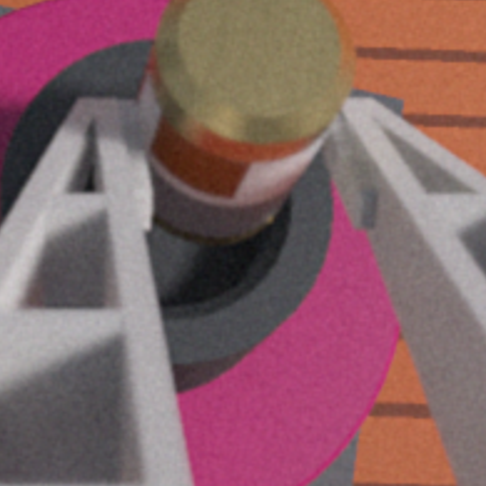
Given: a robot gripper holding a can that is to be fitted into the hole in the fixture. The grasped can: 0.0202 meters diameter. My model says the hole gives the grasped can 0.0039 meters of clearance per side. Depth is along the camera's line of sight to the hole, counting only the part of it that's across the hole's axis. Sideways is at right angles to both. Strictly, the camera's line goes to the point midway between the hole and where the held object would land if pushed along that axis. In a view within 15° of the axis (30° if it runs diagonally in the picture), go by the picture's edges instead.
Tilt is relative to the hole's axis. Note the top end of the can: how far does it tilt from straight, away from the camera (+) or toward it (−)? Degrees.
4°
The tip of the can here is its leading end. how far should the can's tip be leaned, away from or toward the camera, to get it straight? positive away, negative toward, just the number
+4°
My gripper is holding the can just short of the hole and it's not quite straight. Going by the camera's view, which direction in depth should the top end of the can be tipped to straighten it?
Toward the camera
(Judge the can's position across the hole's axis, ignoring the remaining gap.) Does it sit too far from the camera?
Yes.
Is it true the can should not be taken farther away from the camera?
Yes
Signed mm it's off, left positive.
-3 mm
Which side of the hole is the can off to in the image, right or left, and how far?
Right, 3 mm
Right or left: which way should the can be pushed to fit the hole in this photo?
It should be pushed to the left.
